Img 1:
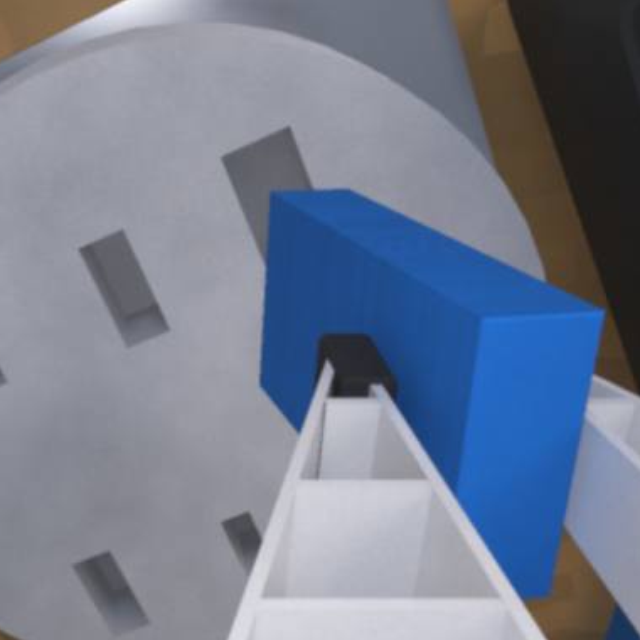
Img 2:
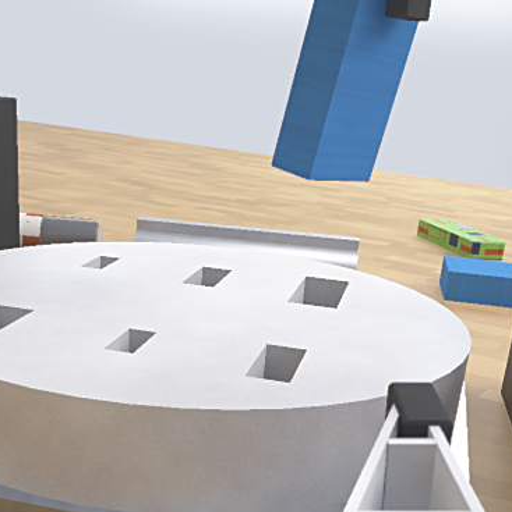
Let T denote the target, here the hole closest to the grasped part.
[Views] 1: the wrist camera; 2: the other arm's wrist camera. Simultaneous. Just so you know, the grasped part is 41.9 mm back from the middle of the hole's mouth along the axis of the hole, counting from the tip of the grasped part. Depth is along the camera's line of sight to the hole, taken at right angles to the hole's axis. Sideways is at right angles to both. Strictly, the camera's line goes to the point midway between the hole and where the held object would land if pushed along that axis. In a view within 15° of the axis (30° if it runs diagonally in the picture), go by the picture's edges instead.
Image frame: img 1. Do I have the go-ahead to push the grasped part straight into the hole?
No. Swing the grasped part's rear end 10° to the left, pivoting on its tip. Turn it 25° anticlockwise, as seen from its rear end. Move the grasped part 4.2 mm to the right. Then push it straight in.
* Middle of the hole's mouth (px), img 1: (286, 221)
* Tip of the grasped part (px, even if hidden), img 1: (301, 289)
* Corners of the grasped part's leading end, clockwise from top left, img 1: (271, 193), (344, 190), (328, 378), (260, 382)
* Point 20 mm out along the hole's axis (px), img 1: (300, 246)
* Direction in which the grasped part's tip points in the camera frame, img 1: [-0.16, -0.36, 0.92]
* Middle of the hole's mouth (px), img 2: (320, 291)
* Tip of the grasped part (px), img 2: (321, 174)
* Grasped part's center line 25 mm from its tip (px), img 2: (342, 101)
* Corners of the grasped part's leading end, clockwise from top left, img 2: (272, 166), (333, 169), (367, 181), (308, 180)
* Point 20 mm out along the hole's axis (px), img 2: (326, 237)
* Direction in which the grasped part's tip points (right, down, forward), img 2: [-0.24, 0.88, 0.42]
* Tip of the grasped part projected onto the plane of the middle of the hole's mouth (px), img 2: (308, 290)
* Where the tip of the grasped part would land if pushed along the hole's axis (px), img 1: (270, 229)
